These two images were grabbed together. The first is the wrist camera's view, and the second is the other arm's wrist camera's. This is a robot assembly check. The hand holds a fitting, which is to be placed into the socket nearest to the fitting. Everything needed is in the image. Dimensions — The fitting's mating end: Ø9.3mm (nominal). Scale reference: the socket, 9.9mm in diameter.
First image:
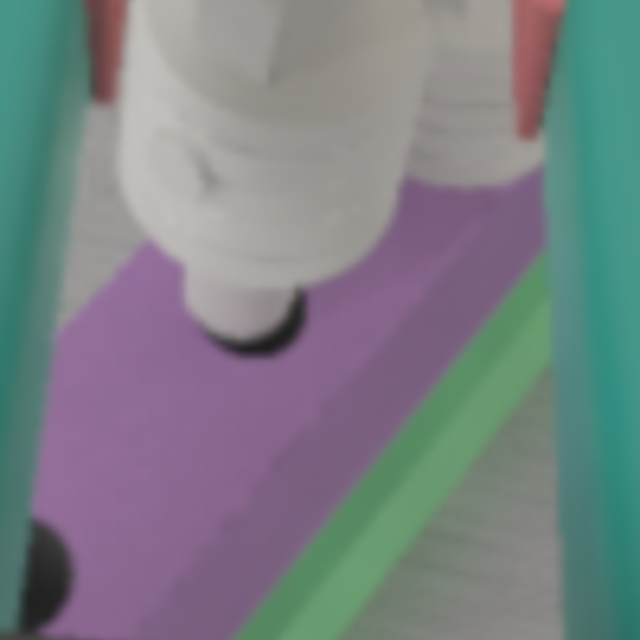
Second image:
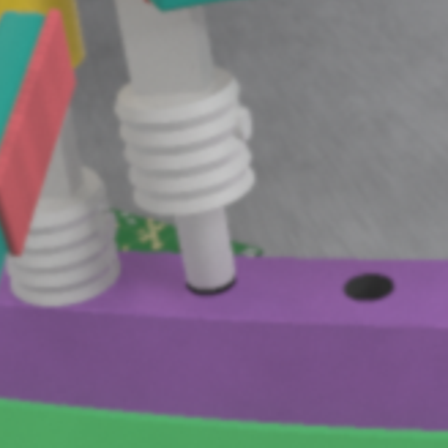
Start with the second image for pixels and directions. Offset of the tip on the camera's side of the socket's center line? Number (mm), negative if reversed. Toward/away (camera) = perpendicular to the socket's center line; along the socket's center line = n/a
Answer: 1
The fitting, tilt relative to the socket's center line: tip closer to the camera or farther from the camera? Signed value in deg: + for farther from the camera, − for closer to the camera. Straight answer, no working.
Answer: -3.2
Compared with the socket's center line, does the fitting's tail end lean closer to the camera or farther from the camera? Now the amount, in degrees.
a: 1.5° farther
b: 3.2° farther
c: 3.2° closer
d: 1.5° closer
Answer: b
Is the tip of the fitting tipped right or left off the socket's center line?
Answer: Right
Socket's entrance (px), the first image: (252, 307)
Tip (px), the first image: (236, 291)
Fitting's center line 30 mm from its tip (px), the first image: (271, 84)
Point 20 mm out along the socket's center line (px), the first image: (259, 179)
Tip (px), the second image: (211, 276)
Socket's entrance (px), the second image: (211, 282)
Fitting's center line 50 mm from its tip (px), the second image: (164, 30)
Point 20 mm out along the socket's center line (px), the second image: (197, 192)
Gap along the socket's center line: 2 mm
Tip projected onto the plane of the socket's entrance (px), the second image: (212, 286)
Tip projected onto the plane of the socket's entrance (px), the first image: (235, 304)
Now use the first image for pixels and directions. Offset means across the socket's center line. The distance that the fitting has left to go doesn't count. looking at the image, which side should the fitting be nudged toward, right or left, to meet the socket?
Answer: right
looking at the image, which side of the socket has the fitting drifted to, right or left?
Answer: left
